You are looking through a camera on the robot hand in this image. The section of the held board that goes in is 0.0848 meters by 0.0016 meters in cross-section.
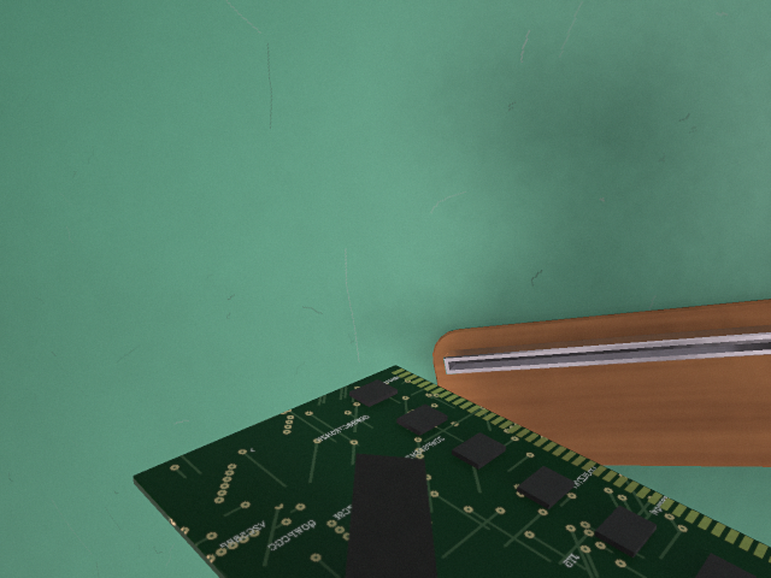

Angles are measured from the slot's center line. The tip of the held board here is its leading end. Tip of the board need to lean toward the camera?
No
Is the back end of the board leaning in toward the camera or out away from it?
away
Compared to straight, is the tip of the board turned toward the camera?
Yes
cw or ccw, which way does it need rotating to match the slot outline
ccw
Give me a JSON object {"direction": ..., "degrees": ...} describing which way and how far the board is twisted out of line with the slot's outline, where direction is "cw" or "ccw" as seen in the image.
{"direction": "cw", "degrees": 19}
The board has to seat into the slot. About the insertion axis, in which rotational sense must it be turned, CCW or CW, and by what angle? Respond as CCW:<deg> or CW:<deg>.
CCW:19
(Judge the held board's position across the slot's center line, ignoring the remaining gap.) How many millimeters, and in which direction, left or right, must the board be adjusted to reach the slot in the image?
2 mm, right
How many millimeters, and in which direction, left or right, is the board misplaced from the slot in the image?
2 mm, left
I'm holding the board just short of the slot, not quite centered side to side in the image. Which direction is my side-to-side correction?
Rightward.
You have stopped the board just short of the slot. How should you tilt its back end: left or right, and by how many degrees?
Right, 19°
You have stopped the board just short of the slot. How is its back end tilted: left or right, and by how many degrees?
Left, 19°
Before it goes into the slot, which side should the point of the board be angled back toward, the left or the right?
It should be angled back toward the left.
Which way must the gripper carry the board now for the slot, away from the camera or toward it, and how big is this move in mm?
Toward the camera, 1 mm.
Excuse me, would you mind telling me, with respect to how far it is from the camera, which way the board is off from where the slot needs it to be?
Too far from the camera
